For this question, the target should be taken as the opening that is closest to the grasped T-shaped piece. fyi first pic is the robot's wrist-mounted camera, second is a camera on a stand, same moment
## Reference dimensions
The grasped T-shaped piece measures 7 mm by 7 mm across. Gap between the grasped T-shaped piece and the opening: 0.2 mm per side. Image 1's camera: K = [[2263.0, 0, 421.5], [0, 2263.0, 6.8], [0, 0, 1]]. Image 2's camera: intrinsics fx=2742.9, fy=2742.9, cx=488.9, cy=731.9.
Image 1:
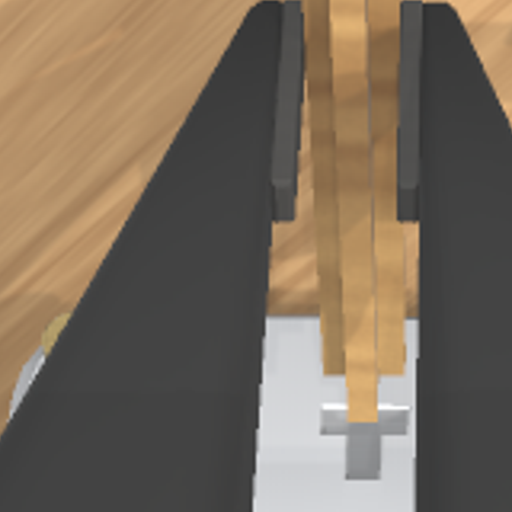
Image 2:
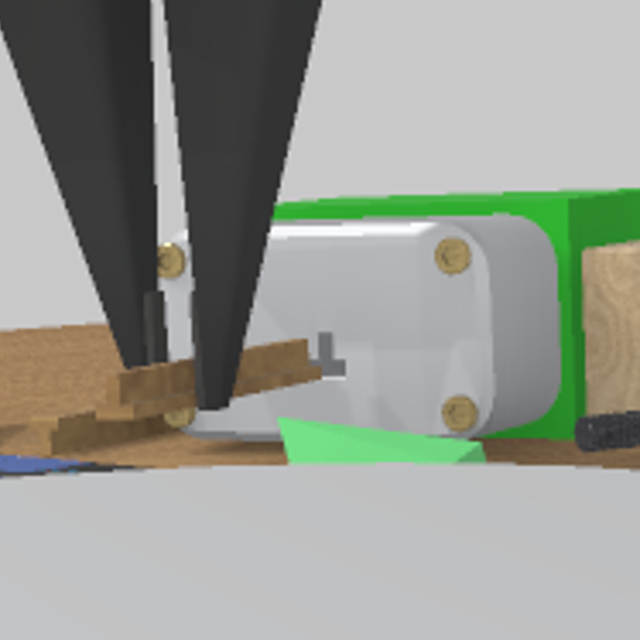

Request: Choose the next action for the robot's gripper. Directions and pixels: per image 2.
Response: It's lined up and straight, so guide it straight in.
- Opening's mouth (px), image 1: [364, 442]
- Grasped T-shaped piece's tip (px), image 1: [363, 389]
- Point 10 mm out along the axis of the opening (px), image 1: [362, 371]
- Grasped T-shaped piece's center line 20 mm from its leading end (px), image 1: [358, 233]
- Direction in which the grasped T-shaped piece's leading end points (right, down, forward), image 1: [0.00, 0.73, 0.68]
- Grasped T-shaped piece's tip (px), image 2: [303, 358]
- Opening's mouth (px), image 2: [325, 354]
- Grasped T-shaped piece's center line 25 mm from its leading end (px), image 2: [229, 373]
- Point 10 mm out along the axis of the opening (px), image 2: [296, 360]
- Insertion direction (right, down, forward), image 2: [0.44, -0.22, 0.87]
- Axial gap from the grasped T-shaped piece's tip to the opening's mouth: 7.6 mm
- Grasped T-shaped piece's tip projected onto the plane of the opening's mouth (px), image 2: [325, 354]
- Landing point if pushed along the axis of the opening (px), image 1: [364, 442]
